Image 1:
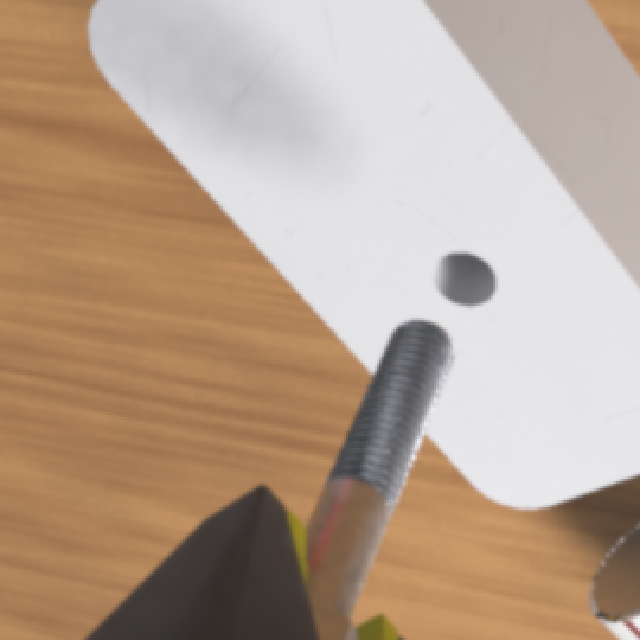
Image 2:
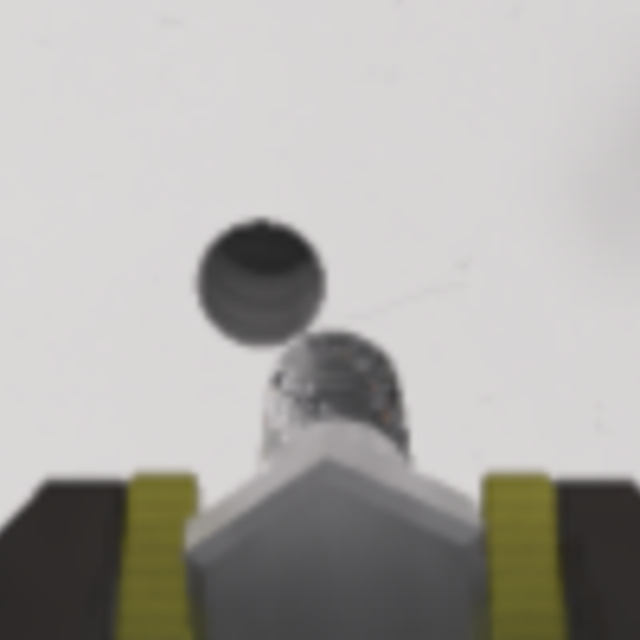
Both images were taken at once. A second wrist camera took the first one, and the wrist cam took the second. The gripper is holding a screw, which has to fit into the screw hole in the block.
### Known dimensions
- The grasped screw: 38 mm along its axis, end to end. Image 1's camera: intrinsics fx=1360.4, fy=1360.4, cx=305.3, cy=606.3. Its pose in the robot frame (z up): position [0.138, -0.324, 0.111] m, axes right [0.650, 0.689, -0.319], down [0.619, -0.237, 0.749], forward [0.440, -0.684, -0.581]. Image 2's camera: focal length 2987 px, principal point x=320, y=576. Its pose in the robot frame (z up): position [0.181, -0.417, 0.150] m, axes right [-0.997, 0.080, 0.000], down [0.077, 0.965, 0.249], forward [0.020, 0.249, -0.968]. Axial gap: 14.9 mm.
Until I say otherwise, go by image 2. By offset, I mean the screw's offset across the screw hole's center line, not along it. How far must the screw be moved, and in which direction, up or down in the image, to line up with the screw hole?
2.5 mm up

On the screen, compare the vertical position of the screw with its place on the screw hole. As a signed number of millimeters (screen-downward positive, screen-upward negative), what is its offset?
+2.5 mm
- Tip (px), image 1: x=423, y=344
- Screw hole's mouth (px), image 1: x=464, y=279
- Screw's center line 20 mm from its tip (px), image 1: x=355, y=506
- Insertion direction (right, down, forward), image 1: [0.32, -0.75, 0.58]
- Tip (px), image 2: x=334, y=393
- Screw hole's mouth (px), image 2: x=261, y=284
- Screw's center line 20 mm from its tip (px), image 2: x=336, y=496
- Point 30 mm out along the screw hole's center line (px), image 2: x=246, y=404
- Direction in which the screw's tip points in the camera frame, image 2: [0.00, -0.25, 0.97]
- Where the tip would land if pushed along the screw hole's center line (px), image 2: x=332, y=335
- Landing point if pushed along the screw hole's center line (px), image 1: x=466, y=242

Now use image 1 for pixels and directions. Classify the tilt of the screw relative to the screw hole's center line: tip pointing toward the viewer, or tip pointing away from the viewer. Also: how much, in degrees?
0°
